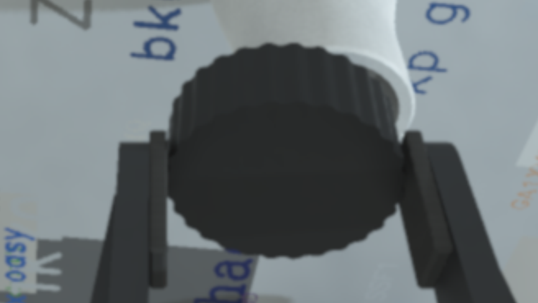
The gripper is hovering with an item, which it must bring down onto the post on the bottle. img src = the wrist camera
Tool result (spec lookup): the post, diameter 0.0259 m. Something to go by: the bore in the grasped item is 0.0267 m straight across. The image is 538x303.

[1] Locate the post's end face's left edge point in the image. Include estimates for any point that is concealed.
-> x=243, y=126

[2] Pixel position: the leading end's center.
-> x=280, y=126

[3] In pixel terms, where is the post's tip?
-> x=326, y=115

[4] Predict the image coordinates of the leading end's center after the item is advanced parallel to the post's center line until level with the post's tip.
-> x=278, y=114

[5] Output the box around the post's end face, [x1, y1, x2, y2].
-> [242, 51, 412, 172]

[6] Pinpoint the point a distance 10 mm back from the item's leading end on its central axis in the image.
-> x=283, y=180

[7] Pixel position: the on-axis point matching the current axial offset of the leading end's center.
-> x=328, y=127

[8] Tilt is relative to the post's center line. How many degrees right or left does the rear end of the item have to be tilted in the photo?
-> 3° right.

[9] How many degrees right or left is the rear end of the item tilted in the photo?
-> 3° left.

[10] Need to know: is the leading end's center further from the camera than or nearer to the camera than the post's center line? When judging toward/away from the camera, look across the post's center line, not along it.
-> nearer

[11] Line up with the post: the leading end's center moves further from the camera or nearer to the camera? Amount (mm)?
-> further, 2 mm

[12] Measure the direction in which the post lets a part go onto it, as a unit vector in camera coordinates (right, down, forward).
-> [0.03, -0.58, 0.81]

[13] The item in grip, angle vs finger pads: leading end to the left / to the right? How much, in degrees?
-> right, 4°

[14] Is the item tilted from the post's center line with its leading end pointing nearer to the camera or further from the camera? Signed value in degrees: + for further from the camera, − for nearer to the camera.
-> 0

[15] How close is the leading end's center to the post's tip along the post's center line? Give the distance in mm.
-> 3 mm

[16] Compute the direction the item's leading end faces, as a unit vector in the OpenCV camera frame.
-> [0.07, -0.59, 0.80]
